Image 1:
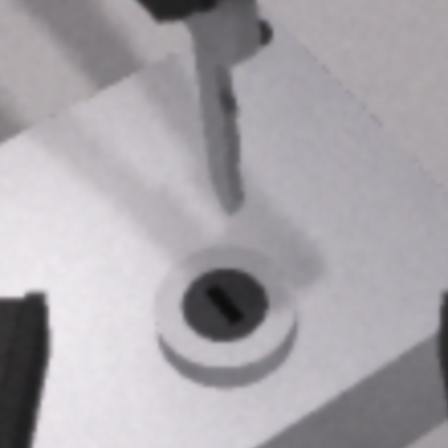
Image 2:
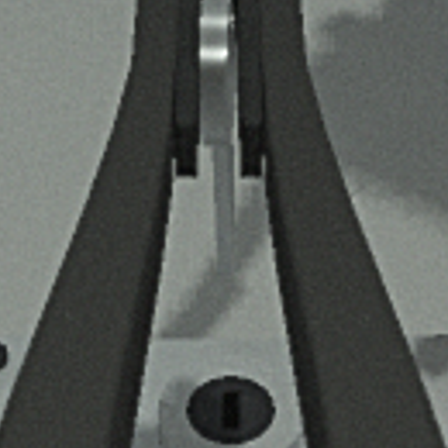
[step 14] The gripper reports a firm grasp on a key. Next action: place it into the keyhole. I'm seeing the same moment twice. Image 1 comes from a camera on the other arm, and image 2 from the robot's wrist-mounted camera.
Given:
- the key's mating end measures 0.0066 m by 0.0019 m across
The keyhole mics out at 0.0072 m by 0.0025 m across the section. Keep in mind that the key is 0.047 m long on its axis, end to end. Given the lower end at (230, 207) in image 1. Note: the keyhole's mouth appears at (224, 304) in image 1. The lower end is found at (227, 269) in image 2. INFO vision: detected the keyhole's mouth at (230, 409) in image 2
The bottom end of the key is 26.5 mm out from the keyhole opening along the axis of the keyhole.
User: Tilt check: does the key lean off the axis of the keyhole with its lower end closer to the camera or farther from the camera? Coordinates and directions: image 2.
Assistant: farther

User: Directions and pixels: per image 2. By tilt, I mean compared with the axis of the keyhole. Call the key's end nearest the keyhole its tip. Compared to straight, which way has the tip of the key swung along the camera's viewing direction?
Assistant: Away from the camera

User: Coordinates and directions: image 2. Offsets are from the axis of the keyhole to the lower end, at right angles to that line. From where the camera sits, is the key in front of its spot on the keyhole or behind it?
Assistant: behind
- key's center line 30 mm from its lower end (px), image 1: (210, 30)
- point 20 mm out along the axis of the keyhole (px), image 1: (217, 224)
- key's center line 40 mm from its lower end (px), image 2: (219, 39)
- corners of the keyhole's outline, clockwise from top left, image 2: (222, 390), (239, 390), (239, 429), (222, 429)
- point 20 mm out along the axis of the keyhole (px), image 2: (231, 318)
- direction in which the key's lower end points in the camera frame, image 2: [0.03, 0.81, 0.58]
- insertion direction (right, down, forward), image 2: [0.00, 0.86, 0.51]
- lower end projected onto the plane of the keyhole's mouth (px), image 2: (226, 394)
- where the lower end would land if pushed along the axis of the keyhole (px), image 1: (239, 316)
